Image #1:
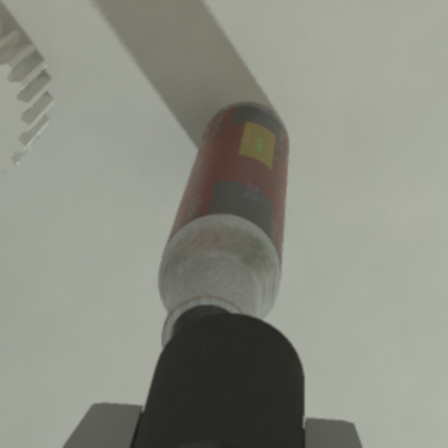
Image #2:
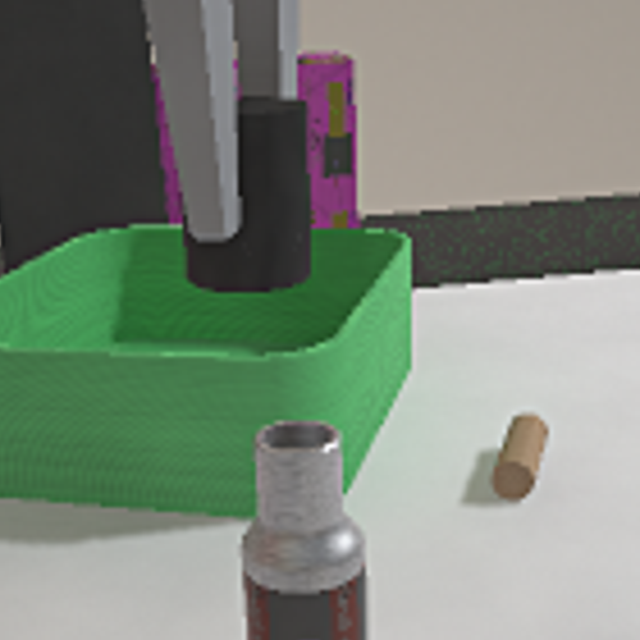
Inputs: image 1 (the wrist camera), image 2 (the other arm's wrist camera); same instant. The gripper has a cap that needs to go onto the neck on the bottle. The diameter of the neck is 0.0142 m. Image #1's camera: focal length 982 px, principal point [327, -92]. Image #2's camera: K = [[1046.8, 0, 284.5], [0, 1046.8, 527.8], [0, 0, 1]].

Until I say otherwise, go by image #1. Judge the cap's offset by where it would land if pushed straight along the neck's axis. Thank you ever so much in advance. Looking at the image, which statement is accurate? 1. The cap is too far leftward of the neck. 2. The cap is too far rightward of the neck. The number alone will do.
2

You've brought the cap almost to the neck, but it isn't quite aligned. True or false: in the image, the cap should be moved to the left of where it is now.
True

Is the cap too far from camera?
No

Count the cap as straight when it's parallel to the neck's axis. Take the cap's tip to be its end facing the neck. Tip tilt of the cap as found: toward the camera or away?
As found, the tip is tilted 2° toward the camera.

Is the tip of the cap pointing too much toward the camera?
Yes

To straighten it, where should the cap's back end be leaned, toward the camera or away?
It should be leaned toward the camera.
